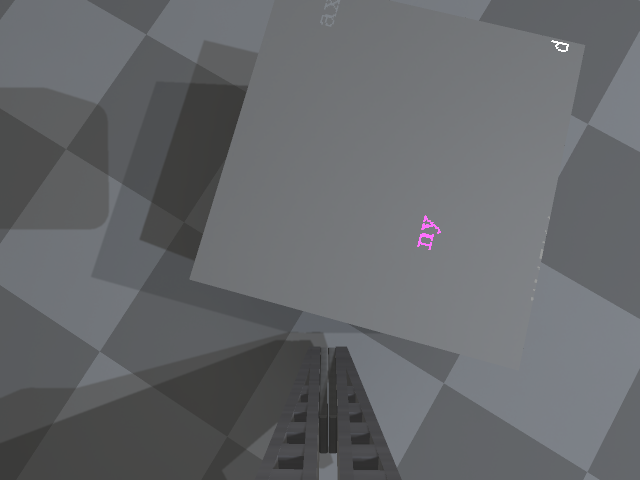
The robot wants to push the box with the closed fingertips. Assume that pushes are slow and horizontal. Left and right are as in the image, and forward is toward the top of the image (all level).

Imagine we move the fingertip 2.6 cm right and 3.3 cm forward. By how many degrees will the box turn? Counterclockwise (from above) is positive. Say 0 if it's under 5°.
21
